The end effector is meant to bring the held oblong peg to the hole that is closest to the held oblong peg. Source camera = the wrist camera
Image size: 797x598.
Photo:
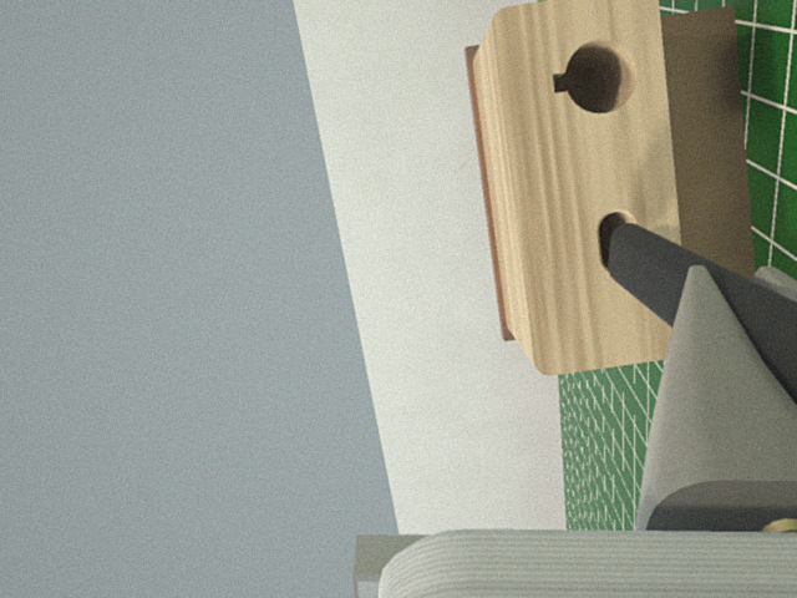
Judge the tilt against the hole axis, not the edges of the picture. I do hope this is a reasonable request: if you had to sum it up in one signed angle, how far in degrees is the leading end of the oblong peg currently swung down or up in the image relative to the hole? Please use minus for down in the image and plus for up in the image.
+6°
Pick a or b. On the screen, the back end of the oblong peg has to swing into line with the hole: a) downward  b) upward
b
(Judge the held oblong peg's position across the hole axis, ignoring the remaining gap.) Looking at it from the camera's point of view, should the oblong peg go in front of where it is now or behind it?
front
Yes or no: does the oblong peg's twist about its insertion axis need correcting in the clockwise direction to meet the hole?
No
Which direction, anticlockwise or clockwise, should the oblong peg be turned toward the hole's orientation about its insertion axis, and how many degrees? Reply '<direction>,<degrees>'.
anticlockwise,9
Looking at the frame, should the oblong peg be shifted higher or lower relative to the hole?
Higher
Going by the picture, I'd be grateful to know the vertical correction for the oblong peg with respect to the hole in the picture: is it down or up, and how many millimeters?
Up, 2.2 mm
